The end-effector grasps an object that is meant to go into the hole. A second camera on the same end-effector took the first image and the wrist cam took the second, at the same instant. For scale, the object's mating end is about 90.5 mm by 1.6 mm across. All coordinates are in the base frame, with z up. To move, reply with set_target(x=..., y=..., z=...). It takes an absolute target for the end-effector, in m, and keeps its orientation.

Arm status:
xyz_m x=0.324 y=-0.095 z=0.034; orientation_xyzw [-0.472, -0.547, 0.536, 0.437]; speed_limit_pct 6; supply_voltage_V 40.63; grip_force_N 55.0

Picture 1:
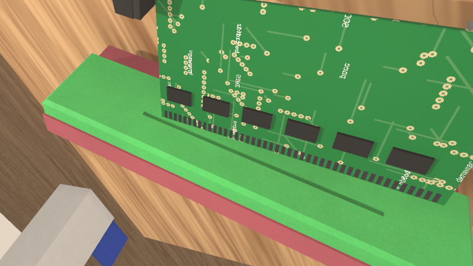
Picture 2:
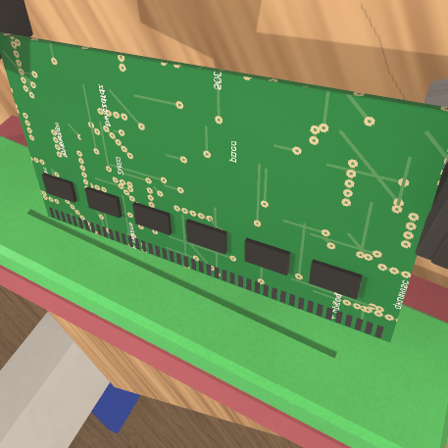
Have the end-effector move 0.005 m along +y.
set_target(x=0.324, y=-0.090, z=0.034)
